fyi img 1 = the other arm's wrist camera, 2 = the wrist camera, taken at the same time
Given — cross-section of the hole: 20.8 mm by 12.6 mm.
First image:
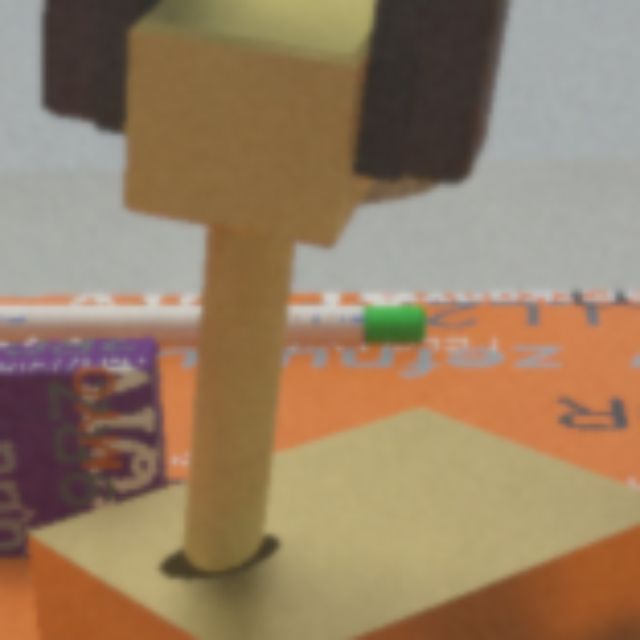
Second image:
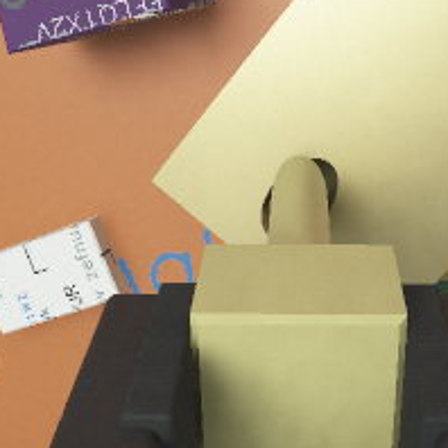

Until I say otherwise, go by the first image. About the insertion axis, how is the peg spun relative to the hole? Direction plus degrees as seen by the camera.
CCW 38°
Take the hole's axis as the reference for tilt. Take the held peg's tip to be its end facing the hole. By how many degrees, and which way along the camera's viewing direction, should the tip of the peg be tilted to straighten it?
10° toward the camera
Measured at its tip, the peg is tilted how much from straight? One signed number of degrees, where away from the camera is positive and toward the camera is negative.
+10°
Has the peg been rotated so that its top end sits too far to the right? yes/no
yes
